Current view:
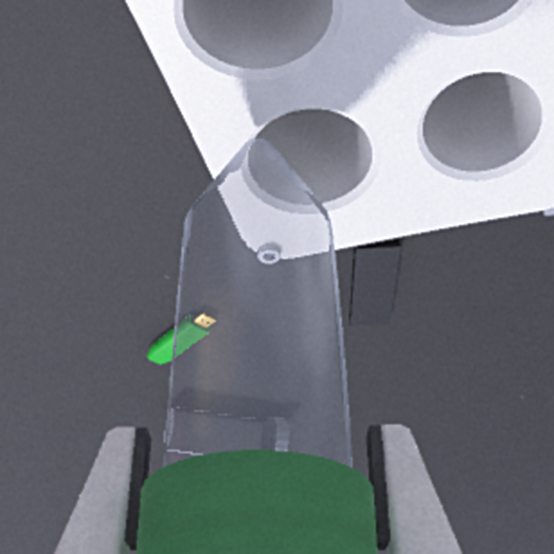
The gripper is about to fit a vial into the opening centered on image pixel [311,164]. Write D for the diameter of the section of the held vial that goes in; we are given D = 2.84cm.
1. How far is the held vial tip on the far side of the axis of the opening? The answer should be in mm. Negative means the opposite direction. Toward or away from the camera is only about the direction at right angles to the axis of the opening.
-11.4
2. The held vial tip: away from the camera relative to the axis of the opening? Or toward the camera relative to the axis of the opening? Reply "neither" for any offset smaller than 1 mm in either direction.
toward
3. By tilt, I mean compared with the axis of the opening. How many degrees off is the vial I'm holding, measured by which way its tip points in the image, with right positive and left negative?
2°
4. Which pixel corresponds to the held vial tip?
(257, 150)
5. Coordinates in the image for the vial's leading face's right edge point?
(273, 149)
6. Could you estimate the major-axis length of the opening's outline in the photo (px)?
126 px
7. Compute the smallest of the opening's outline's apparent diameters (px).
95 px
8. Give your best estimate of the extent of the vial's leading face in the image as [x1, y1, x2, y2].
[241, 138, 273, 163]
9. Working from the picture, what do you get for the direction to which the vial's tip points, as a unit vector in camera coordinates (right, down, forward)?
[0.03, -0.85, 0.53]
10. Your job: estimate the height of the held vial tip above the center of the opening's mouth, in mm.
7.6 mm
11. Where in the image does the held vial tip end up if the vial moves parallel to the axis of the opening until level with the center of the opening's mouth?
(256, 130)
